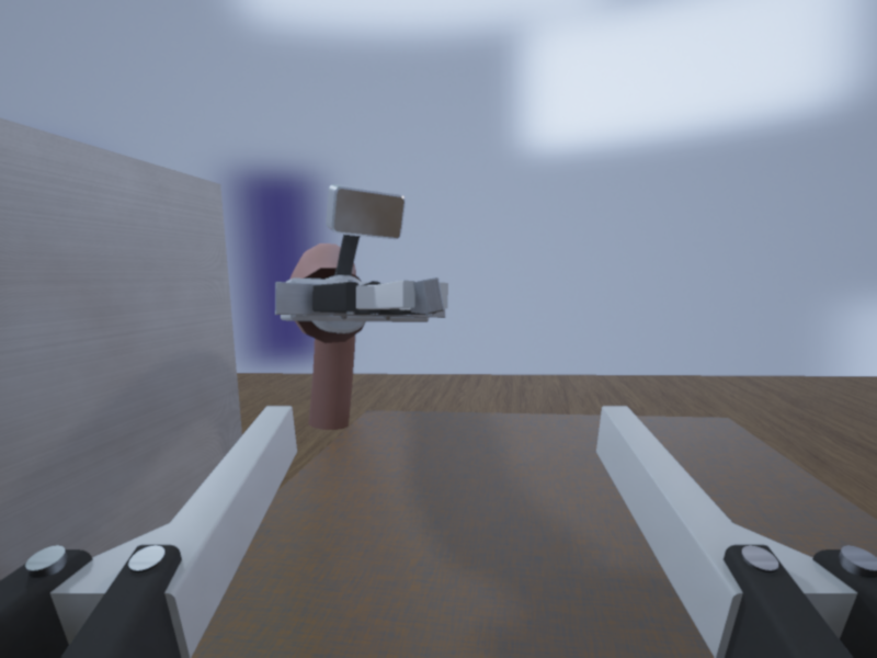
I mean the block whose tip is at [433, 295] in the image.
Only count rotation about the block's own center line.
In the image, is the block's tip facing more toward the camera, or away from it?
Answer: Toward
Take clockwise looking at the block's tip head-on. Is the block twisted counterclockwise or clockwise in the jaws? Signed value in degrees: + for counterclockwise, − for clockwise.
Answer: 13
